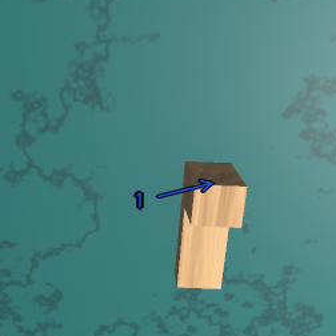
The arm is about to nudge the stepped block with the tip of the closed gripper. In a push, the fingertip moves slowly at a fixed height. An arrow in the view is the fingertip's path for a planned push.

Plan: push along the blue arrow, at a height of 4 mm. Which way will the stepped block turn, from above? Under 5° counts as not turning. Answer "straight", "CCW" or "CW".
CW
